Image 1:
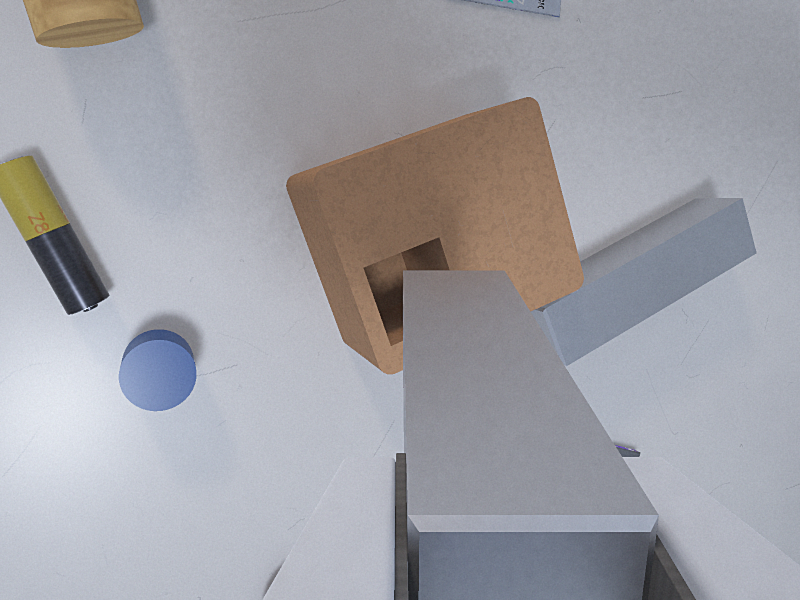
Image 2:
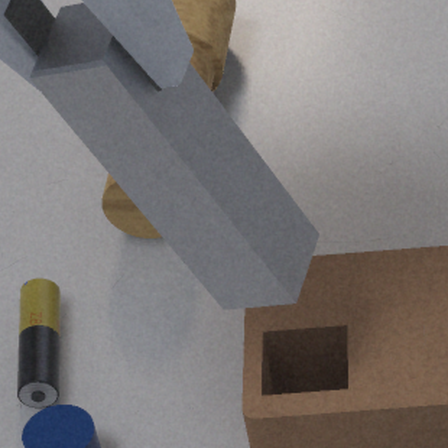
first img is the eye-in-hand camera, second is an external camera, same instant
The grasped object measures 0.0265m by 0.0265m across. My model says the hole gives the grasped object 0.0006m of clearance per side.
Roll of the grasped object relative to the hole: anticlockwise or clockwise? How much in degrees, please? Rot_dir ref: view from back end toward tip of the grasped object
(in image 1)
18° clockwise

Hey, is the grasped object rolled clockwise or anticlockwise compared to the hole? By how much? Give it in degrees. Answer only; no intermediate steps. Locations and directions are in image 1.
18° clockwise
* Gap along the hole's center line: 39.7 mm
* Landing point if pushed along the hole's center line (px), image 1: (401,297)
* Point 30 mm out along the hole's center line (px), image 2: (293,295)

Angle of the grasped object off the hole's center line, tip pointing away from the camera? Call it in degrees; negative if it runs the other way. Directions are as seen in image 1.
16
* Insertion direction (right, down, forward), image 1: [-0.34, -0.14, 0.93]
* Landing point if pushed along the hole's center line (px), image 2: (289,361)
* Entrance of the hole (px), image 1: (415,291)
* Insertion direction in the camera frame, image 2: [0.07, 0.66, 0.75]
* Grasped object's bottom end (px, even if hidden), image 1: (452,317)
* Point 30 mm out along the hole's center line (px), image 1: (453,304)
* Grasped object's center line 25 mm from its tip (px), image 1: (460,350)
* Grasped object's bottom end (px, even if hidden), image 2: (273,274)

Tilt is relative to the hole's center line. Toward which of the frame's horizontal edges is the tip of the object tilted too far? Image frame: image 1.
Toward the top edge

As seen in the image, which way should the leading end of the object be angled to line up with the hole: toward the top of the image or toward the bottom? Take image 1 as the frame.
bottom
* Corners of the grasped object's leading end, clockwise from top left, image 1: (407,273), (498,273), (495,358), (407,358)
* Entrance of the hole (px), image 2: (304,360)

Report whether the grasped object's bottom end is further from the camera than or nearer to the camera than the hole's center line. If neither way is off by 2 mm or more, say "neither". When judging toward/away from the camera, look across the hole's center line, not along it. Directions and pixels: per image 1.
Nearer

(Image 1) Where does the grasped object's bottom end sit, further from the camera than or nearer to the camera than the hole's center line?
Nearer
